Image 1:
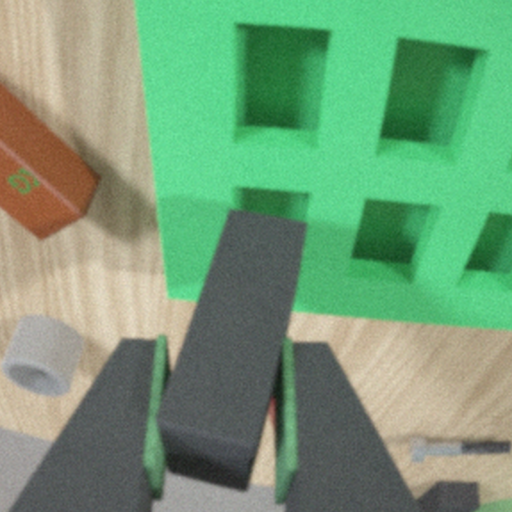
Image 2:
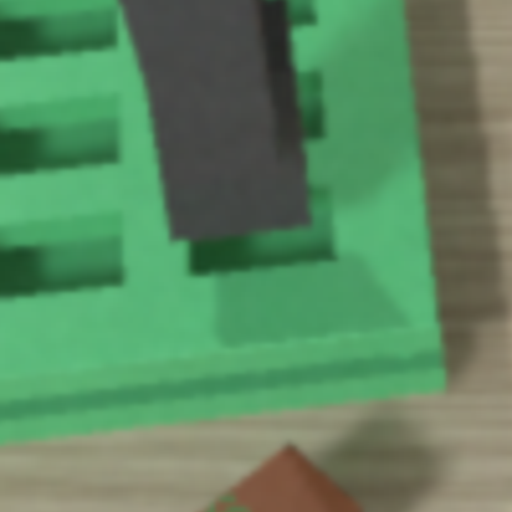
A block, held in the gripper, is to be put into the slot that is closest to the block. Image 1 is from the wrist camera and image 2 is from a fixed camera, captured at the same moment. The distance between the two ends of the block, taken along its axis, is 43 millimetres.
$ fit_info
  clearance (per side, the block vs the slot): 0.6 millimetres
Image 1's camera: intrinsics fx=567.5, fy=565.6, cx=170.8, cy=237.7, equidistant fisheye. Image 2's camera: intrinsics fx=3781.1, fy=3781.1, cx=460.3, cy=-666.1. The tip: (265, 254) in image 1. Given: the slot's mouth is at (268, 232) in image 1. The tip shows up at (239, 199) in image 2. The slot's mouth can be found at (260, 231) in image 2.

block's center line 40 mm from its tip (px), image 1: (211, 444)
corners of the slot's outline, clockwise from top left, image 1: (231, 185), (312, 192), (300, 273), (230, 266)
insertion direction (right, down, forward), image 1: [0.19, -0.72, 0.66]
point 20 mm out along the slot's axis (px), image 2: (247, 147)
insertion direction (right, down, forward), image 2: [0.07, 0.80, 0.59]
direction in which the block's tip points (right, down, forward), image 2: [0.04, 0.73, 0.68]
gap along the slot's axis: 8 mm
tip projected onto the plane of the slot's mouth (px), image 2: (244, 233)
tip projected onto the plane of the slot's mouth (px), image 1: (268, 223)
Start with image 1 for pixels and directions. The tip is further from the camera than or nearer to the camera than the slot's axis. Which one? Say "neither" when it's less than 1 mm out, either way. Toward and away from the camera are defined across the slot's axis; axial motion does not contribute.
nearer
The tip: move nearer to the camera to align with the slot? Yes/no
no
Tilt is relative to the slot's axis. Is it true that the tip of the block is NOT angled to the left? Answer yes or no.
yes
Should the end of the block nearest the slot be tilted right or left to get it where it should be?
left
